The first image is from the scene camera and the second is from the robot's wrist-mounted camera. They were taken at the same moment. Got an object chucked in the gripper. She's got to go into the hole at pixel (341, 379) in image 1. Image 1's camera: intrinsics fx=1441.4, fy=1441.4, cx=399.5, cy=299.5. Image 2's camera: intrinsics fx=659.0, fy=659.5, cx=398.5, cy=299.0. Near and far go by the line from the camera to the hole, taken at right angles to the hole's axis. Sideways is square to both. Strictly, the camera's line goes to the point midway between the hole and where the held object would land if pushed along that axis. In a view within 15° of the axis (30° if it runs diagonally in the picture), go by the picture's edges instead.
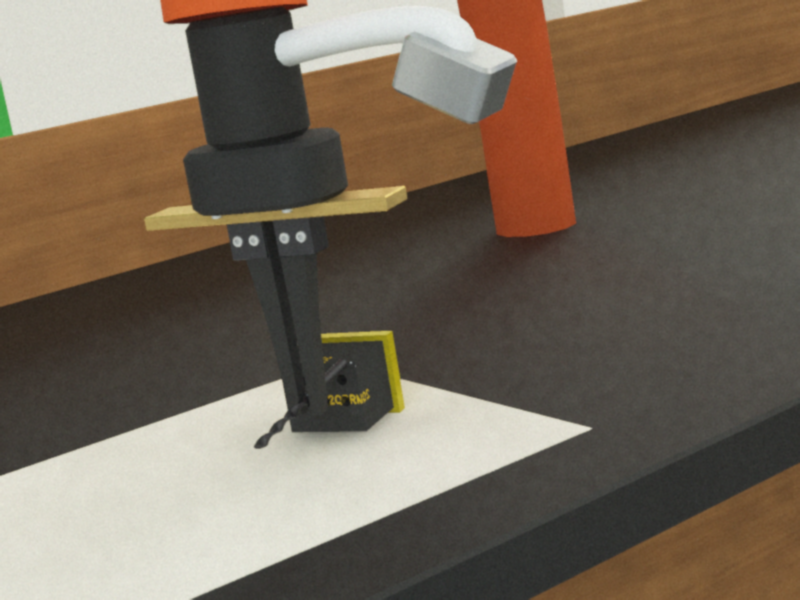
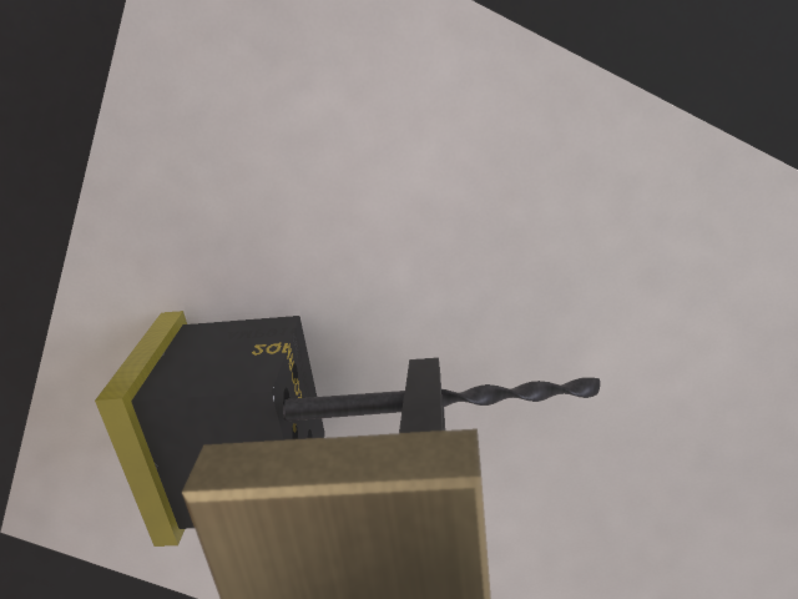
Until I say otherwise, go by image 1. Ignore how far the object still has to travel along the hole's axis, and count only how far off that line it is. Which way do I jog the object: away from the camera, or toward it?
away

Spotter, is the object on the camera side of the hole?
Yes

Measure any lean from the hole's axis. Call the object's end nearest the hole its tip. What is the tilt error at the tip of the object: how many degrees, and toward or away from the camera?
11° toward the camera

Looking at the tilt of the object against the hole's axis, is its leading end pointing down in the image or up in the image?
Up

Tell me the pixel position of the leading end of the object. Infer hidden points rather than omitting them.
(343, 362)

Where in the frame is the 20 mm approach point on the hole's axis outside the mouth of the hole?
(323, 394)

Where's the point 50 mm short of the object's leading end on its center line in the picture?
(286, 418)

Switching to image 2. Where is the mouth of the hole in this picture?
(286, 398)

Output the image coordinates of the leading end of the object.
(283, 410)

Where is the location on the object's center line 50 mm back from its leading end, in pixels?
(502, 393)

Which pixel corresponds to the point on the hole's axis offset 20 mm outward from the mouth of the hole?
(370, 393)

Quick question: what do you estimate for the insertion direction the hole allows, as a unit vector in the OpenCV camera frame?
[-0.99, 0.08, 0.10]

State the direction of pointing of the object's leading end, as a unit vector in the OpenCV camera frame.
[-0.99, 0.06, -0.12]

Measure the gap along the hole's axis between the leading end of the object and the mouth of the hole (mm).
1.8 mm

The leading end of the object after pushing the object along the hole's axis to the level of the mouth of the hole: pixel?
(276, 410)

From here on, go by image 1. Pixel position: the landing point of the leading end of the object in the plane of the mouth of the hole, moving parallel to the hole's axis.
(344, 361)
